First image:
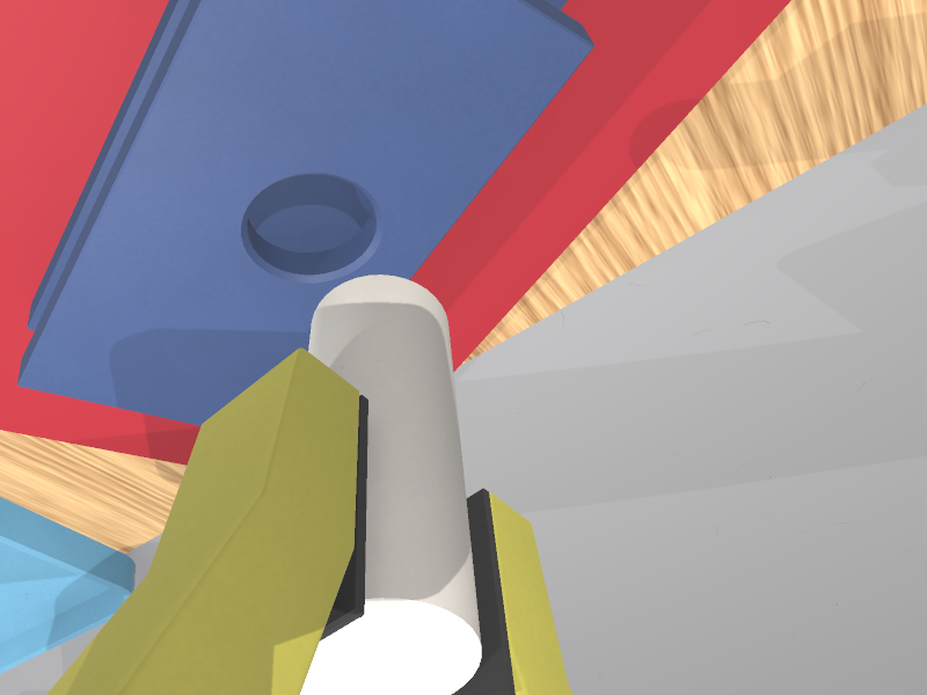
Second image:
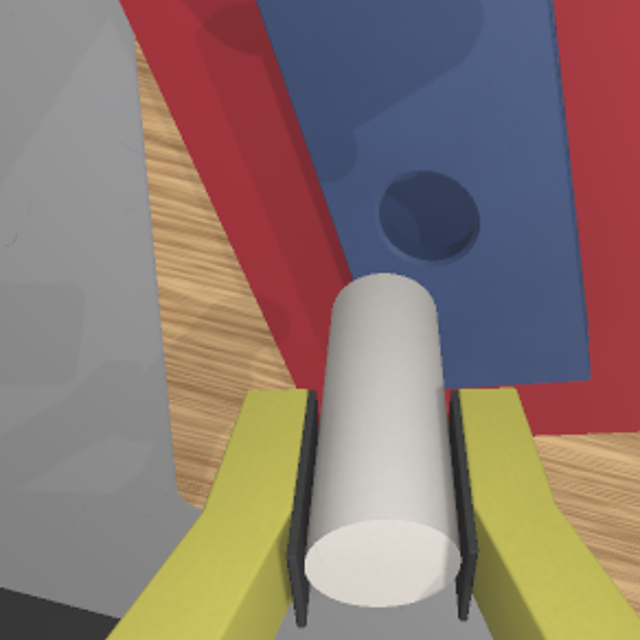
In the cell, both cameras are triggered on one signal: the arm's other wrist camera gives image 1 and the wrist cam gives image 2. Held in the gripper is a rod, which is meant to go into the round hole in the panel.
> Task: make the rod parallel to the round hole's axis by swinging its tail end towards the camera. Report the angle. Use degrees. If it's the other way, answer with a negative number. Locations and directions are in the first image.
-10

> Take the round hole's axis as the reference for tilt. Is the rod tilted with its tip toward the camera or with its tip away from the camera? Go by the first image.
It's tilted 10° with its tip away from the camera.

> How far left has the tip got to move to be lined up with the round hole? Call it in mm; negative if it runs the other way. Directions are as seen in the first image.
8

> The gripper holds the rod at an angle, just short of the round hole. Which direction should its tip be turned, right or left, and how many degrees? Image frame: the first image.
Left, 7 degrees

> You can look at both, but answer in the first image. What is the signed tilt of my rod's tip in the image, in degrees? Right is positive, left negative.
7°

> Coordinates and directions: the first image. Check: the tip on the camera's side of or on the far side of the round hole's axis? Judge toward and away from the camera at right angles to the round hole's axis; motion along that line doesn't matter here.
Camera's side
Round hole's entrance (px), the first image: (313, 231)
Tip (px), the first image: (380, 332)
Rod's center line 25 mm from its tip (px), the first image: (380, 445)
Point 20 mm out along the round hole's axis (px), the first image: (325, 309)
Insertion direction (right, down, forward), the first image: [-0.21, -0.73, 0.65]
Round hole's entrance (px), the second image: (426, 220)
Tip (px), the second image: (384, 316)
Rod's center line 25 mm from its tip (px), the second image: (384, 403)
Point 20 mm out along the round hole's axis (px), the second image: (410, 265)
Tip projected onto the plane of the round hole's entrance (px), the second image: (410, 246)
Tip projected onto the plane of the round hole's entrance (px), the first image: (357, 216)
